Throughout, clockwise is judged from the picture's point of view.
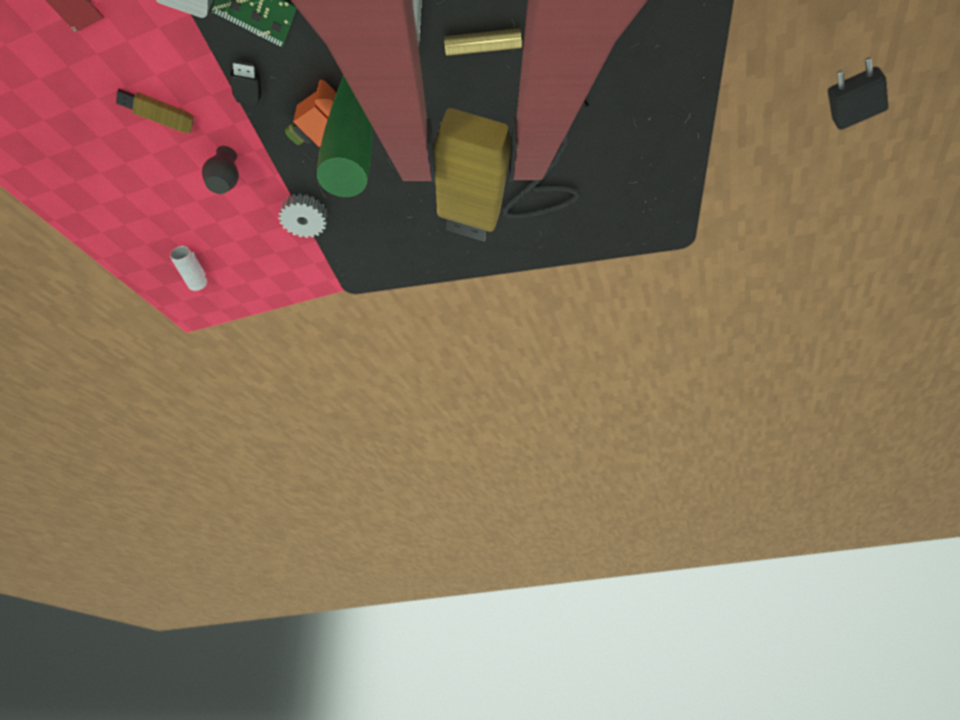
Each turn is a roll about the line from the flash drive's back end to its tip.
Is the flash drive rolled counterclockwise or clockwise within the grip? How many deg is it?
Clockwise, 17 degrees
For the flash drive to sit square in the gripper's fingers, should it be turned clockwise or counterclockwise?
Counterclockwise
